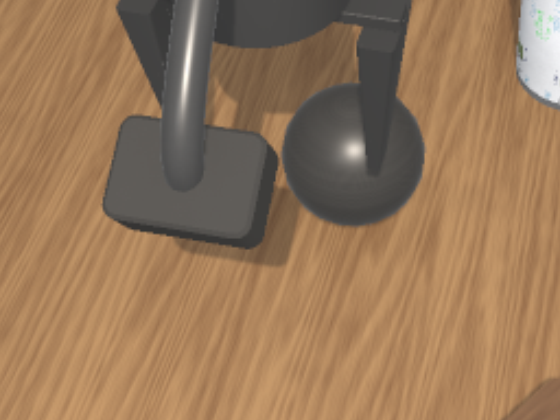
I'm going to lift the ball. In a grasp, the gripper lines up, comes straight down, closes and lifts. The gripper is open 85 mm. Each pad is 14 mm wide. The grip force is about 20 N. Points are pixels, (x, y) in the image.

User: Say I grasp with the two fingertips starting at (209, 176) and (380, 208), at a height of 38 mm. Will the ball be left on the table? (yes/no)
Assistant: yes
